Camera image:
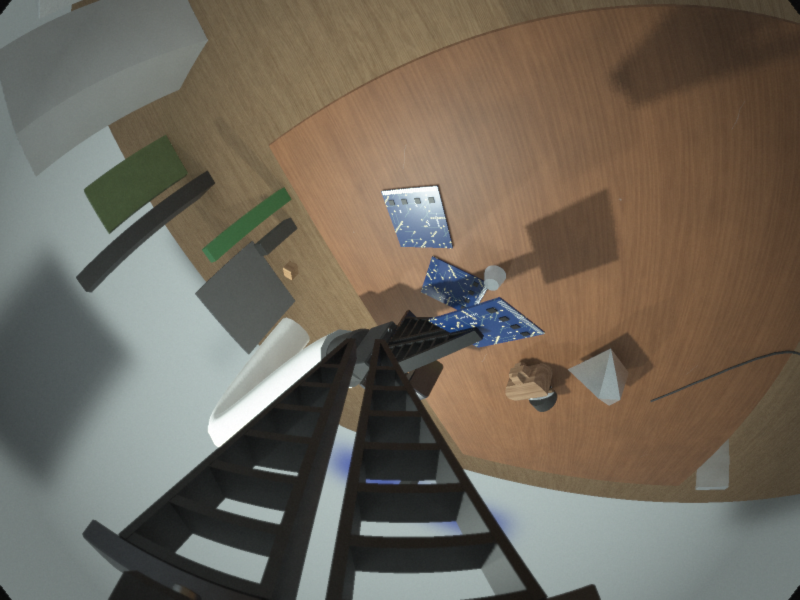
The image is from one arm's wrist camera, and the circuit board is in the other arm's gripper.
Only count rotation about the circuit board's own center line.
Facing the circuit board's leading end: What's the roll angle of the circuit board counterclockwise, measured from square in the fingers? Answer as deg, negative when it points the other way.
19
